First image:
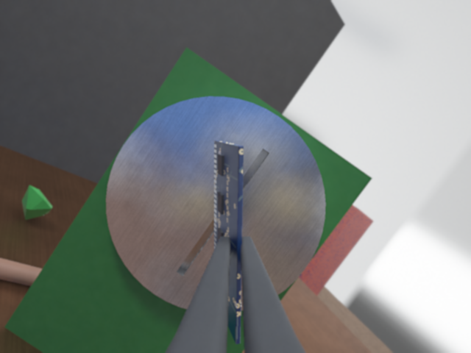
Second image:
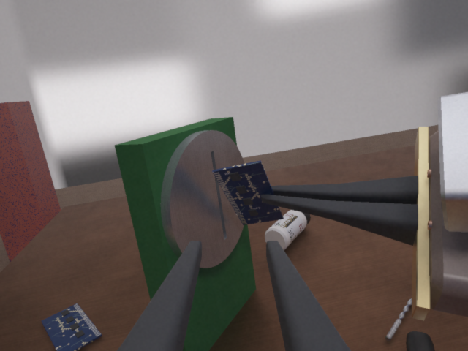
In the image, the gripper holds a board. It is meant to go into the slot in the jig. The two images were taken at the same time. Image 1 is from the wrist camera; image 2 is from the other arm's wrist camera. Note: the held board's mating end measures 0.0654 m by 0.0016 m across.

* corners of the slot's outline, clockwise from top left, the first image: (262,148), (269,153), (182,276), (176,271)
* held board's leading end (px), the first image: (215,220)
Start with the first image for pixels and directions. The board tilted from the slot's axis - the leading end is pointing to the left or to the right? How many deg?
left, 19°
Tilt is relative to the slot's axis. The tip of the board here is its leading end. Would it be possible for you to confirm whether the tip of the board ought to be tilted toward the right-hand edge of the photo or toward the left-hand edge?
It ought to be tilted toward the right-hand edge.
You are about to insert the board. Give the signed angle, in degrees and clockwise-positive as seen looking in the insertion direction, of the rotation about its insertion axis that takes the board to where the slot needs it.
+35°
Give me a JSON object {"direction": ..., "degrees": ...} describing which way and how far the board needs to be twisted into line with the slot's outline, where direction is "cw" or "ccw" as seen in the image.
{"direction": "cw", "degrees": 35}
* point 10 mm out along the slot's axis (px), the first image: (220,218)
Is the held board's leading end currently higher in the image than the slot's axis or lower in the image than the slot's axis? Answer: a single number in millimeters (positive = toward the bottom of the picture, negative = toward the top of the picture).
0.9
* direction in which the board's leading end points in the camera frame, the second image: [-0.95, 0.18, 0.26]
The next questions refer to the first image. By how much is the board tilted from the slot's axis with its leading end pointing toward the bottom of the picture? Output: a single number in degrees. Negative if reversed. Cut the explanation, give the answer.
-5
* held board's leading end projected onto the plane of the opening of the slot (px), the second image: (218,199)
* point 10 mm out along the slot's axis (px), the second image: (230,197)
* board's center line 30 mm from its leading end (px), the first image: (237,248)
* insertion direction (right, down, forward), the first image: [0.03, -0.09, 1.00]
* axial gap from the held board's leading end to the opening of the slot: 8.8 mm
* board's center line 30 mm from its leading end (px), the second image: (270,193)
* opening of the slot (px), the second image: (219,196)
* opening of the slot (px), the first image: (221,213)
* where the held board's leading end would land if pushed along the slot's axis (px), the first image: (217,215)
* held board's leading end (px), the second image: (229,200)
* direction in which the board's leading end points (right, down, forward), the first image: [-0.29, -0.16, 0.94]
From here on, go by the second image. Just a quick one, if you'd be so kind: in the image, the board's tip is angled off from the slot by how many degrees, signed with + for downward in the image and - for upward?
+13°
